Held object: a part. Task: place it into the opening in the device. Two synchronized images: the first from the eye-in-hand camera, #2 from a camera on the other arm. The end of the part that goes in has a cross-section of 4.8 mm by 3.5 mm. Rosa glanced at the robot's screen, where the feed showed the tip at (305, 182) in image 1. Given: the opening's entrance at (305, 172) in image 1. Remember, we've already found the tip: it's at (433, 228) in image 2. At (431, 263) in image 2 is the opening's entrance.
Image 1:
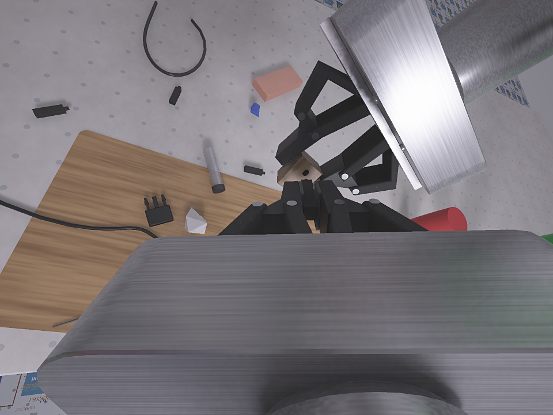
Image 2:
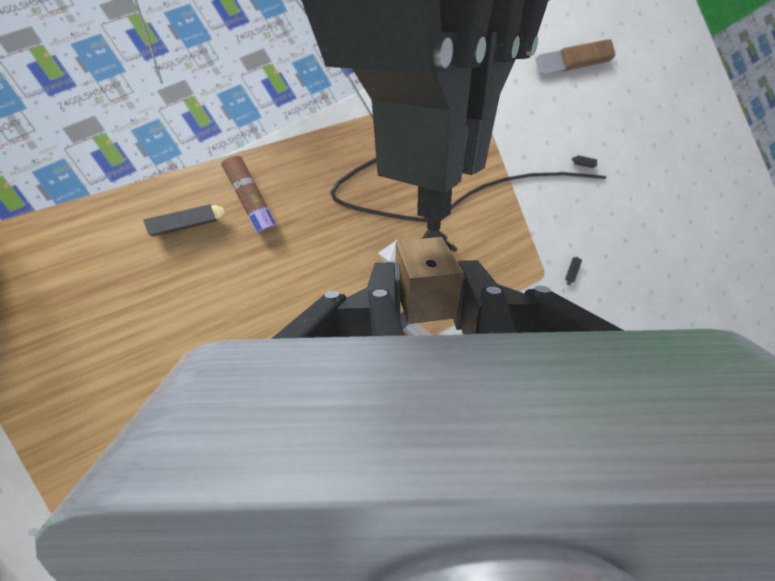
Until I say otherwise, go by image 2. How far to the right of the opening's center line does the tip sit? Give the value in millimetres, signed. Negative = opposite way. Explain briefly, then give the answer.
Tip at (433, 228), opening at (431, 263)
Gap along the axis ≈ 13.3 mm
Pushed straight in, it lands at (430, 261)
Its miss has a component of 0.9 px left
Scale that way ≈ 2.77 px/mm
Offset = 0.9 / 2.77 = 0.3 mm
Answer: -0.3
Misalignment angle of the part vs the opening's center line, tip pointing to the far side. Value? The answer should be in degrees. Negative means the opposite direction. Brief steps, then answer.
If it were straight, the part would be seen about 63° from end-on
It's seen about 66° from end-on
Its tail end leans 66 - 63 = 3° to the far side, so its tip points to the near side
Answer: -3
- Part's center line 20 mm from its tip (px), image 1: (308, 198)
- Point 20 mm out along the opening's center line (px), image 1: (308, 185)
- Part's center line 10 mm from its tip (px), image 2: (434, 199)
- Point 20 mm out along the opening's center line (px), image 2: (436, 211)
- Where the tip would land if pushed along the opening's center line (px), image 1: (304, 174)
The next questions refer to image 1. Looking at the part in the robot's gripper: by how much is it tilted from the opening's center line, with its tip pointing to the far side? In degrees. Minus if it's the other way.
-4
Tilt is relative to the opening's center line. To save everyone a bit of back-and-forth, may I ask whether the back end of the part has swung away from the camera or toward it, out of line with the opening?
Away
